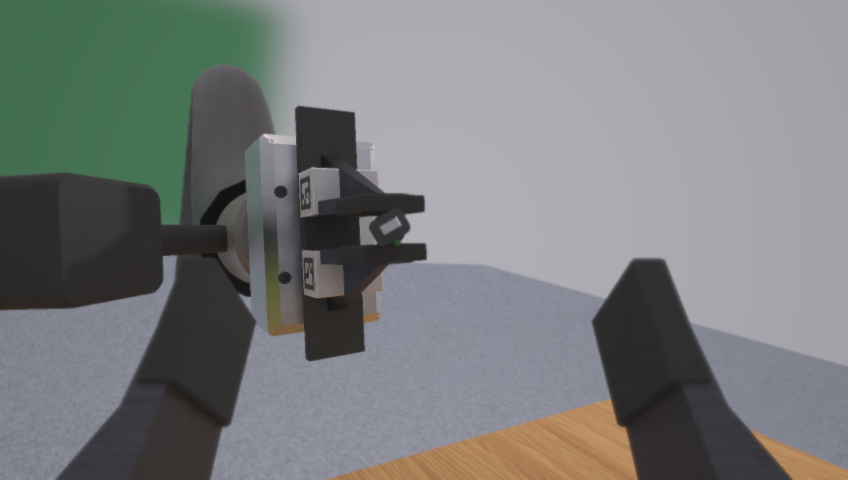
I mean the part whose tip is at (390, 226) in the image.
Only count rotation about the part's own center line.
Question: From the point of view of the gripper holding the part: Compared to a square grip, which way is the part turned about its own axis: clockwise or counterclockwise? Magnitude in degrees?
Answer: 28 degrees clockwise
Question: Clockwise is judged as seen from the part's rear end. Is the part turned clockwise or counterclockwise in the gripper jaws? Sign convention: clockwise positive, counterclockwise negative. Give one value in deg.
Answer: 28
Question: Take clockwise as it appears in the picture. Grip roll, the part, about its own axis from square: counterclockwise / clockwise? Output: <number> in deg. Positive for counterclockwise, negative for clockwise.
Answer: 28
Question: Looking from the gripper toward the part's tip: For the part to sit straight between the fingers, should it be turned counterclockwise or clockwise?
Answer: Counterclockwise
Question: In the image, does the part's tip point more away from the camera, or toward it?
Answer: Toward
